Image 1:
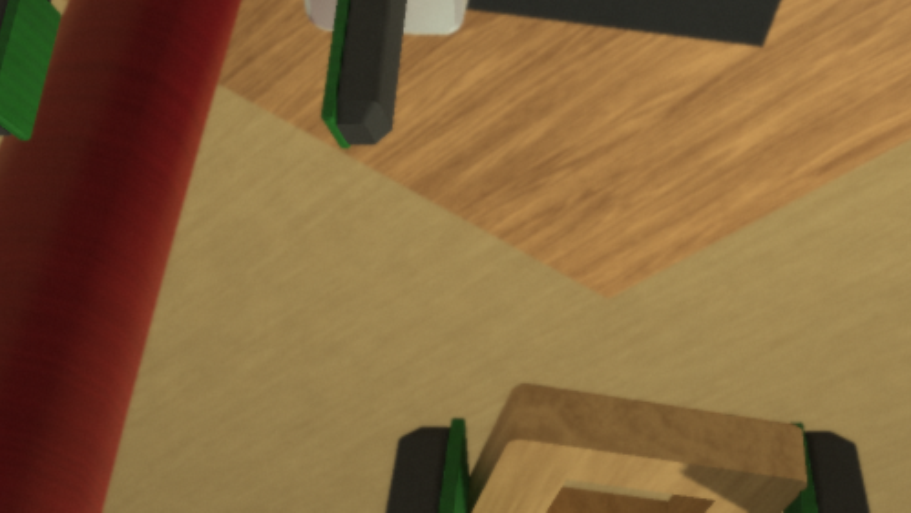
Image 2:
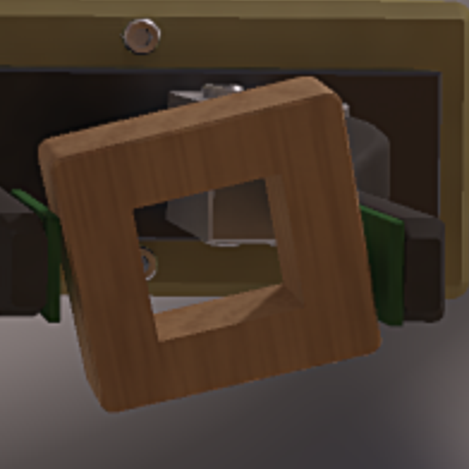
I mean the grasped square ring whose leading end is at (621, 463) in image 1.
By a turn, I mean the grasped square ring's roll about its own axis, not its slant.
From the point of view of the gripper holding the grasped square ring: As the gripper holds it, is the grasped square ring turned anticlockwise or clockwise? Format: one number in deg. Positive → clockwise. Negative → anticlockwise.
15
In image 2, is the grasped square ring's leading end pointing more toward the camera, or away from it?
toward
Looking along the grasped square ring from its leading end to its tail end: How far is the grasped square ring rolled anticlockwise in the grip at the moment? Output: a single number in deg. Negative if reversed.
15
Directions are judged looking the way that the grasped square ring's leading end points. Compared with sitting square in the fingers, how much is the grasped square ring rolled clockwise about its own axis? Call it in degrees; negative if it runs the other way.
15
